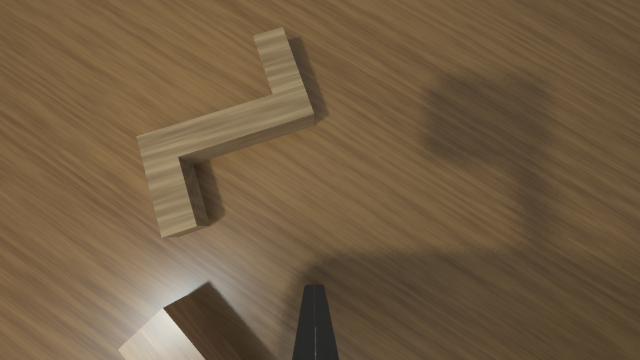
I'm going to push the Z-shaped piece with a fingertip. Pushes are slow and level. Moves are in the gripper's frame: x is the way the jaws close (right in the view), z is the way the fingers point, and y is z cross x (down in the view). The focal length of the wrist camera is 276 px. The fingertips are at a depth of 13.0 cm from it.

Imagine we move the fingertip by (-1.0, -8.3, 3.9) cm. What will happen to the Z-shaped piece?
It slides, and turns counterclockwise by about 15° (seen from above).

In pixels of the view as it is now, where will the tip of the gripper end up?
(291, 106)

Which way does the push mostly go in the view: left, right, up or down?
up

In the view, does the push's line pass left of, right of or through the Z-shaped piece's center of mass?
Right of it
